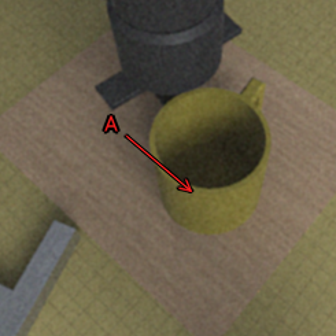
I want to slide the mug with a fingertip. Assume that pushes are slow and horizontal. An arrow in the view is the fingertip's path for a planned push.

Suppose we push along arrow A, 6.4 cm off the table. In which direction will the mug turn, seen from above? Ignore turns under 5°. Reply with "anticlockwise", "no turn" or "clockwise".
anticlockwise
